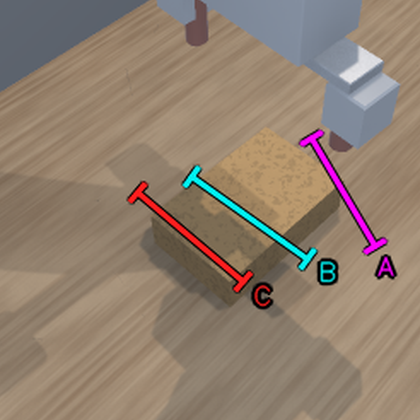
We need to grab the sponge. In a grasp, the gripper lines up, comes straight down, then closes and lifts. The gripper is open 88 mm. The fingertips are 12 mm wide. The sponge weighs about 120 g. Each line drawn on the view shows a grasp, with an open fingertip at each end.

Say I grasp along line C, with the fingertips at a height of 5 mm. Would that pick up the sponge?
No.
